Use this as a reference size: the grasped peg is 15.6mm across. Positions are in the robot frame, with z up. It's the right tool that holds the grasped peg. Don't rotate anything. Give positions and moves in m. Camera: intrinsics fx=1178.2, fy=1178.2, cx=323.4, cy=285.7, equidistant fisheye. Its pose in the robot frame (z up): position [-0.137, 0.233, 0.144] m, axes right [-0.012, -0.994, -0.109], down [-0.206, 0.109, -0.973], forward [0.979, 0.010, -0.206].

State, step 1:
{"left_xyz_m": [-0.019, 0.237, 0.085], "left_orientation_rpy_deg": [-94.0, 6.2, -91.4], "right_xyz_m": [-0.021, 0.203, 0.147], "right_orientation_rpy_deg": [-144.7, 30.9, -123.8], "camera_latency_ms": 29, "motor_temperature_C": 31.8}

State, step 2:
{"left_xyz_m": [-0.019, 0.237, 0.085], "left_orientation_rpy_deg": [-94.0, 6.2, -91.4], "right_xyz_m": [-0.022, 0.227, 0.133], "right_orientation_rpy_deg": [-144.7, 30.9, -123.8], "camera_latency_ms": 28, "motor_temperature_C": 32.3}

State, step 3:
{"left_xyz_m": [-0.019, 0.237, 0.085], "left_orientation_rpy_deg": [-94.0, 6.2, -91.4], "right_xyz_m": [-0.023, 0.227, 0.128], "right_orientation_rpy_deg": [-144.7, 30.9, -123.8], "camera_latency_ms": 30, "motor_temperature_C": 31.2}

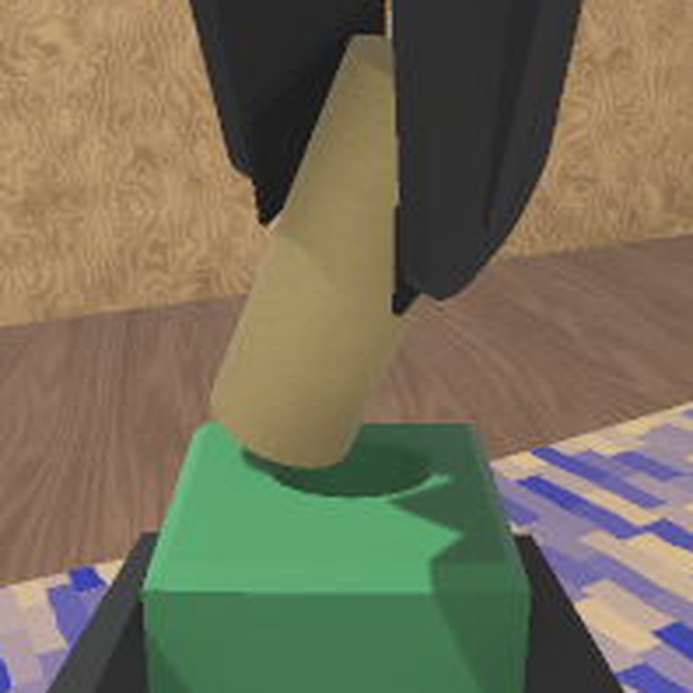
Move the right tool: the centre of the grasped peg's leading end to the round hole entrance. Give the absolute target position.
[-0.027, 0.220, 0.124]
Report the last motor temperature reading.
31.2 C
